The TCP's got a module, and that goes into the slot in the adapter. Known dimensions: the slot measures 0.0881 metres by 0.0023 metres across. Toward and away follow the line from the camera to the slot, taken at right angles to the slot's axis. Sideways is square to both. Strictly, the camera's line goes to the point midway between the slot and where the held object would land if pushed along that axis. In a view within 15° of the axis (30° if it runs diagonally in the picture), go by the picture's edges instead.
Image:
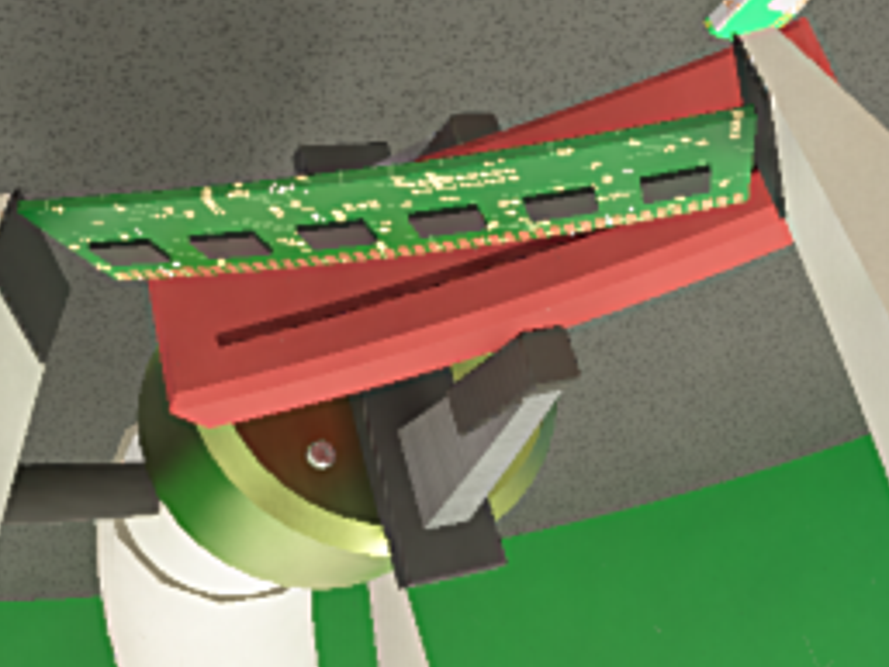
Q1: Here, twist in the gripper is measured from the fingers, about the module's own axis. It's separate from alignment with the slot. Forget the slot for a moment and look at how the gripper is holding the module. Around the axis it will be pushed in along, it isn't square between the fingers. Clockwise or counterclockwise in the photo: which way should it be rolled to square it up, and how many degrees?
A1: counterclockwise, 5 degrees

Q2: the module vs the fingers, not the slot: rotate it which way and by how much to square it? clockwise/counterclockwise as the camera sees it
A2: counterclockwise, 5°

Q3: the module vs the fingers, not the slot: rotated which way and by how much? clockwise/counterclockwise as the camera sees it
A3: clockwise, 5°

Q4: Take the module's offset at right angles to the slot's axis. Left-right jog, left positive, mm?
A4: -9.6 mm

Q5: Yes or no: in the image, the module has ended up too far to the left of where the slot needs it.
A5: Yes

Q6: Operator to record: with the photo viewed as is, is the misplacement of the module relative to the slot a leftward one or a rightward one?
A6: Leftward

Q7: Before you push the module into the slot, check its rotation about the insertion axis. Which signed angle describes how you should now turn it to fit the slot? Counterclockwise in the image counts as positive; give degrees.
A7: +11°

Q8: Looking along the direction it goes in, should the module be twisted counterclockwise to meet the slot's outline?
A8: Yes.

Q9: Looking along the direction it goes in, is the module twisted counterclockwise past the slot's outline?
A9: No.
